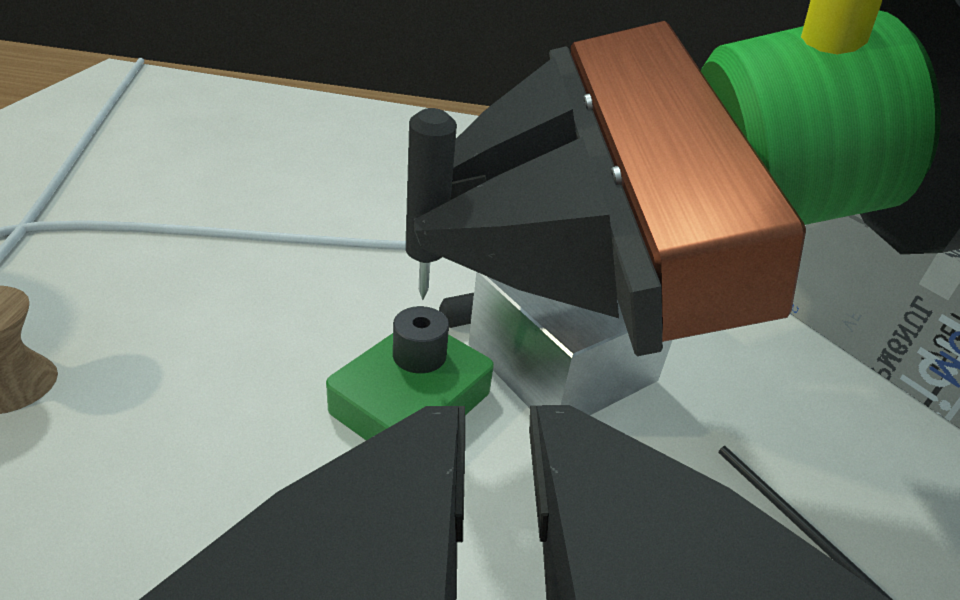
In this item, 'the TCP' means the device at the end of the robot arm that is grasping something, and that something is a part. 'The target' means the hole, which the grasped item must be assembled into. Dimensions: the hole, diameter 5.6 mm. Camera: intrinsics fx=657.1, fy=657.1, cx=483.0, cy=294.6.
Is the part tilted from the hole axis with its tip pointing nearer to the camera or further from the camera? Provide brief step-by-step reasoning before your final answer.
If it were straight, the part would be seen about 53° from end-on
It's seen about 45° from end-on
Its rear end leans 53 - 45 = 8° nearer to the camera, so its tip points further from the camera
Answer: further

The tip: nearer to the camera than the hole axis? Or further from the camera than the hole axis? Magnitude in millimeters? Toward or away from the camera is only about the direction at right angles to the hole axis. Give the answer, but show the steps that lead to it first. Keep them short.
Tip at [422, 299], hole at [421, 322]
Gap along the axis ≈ 10.7 mm
Pushed straight in, it lands at [421, 327]
Its miss has a component of 4.8 px nearer to the camera
Scale that way ≈ 2.06 px/mm
Offset = 4.8 / 2.06 = 2.3 mm
Answer: nearer, 2.3 mm

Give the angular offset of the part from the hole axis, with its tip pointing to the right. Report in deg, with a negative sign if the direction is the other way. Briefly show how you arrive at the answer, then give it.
Tip at [422, 299]
50 mm back along its center line: [431, 155]
If it were straight, that would be at [430, 142]
The difference has a component of 1.1 px to the right
At about 4.03 px/mm, that's 1.1 / 4.03 = 0.3 mm
Its rear end leans asin(0.3 / 50) = 0° that way
Answer: 0
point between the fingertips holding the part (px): [416, 212]
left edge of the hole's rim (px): [412, 322]
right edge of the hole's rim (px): [430, 322]
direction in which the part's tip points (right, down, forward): [-0.11, 0.71, 0.69]
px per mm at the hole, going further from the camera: 2.0
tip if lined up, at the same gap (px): [422, 295]
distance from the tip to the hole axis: 2.3 mm
